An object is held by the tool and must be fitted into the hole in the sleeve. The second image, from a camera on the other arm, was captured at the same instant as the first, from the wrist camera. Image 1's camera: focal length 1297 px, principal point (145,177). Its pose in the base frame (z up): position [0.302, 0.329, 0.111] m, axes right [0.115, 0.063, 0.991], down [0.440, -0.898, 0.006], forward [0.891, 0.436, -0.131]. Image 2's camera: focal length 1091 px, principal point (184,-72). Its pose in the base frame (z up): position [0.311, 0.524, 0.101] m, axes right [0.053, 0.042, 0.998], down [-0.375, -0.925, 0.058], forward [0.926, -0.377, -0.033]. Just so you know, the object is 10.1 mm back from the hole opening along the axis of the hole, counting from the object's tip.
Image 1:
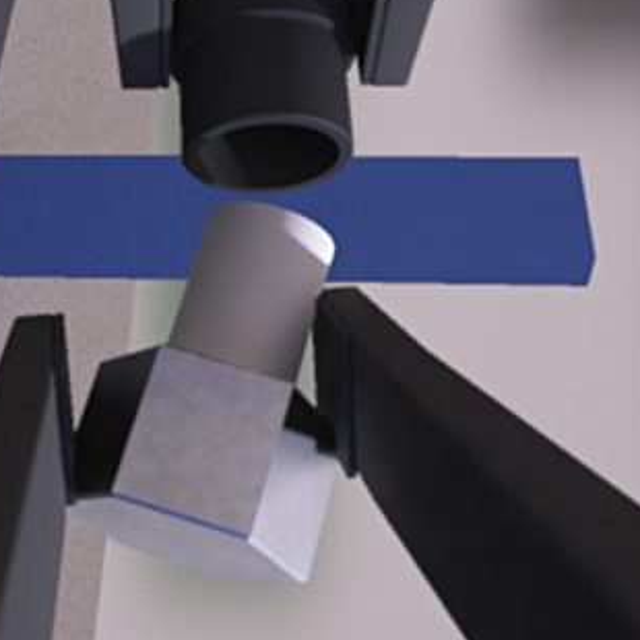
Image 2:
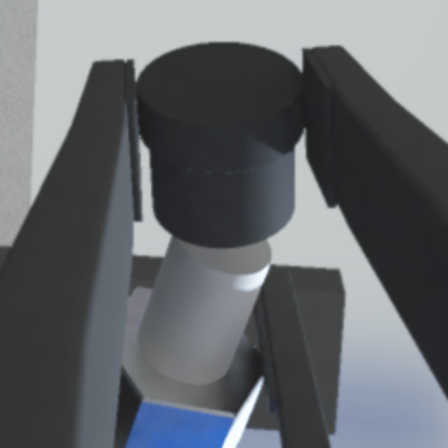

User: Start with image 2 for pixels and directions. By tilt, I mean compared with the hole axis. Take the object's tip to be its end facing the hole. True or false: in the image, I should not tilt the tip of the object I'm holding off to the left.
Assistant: False
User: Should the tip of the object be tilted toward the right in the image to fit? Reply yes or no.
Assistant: no
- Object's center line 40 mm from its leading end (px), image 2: (160,410)
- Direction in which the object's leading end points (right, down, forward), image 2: [0.28, -0.90, -0.34]
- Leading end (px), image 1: (270,233)
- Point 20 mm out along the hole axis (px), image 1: (276,291)
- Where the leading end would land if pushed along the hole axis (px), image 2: (222,192)
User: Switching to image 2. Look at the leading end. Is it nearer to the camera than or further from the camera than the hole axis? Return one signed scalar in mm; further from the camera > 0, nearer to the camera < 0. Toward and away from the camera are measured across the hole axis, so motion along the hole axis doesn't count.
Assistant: +3.5
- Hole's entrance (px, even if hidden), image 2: (223,204)
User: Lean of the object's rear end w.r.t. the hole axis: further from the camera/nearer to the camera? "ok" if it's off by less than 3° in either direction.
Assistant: ok
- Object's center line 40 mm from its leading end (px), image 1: (186,510)
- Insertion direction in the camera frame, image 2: [-0.04, -0.93, -0.37]
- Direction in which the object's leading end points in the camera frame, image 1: [0.30, -0.85, 0.42]
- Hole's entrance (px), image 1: (267,157)
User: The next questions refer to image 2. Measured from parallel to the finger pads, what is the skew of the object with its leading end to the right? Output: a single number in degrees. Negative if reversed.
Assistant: +23.3
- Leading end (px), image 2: (223,240)
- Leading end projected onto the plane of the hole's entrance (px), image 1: (266,168)
